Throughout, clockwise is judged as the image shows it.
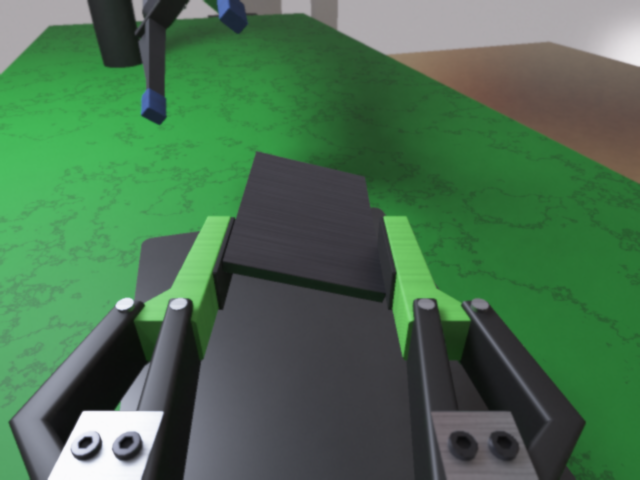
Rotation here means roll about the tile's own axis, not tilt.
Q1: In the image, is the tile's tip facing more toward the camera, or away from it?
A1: away
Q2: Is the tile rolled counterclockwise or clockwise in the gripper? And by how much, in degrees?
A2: clockwise, 15°
